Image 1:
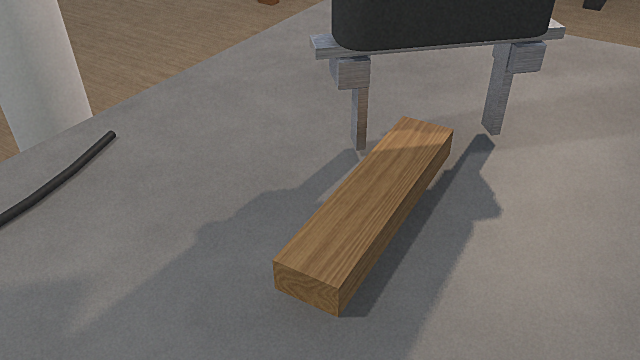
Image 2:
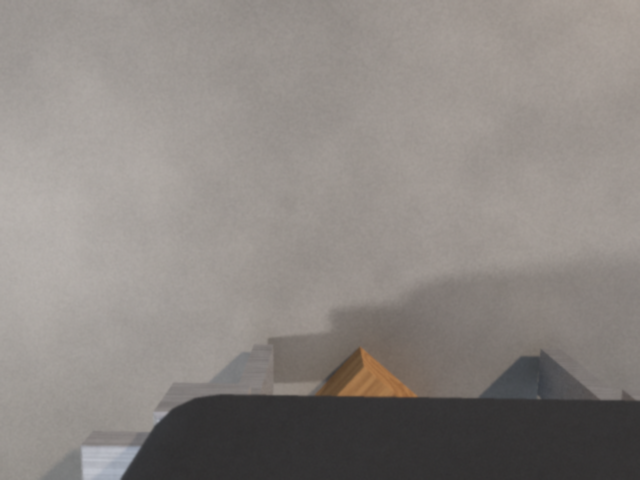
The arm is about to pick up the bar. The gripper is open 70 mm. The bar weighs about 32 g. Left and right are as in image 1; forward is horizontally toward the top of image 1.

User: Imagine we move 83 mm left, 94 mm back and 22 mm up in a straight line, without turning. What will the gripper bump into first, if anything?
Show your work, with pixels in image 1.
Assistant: Path of the gripper's tip: [425, 136] to [250, 222]
Height above the table: 4 mm to 26 mm
After 36 mm, a finger hits the bar at [450, 139].
Answer: The bar
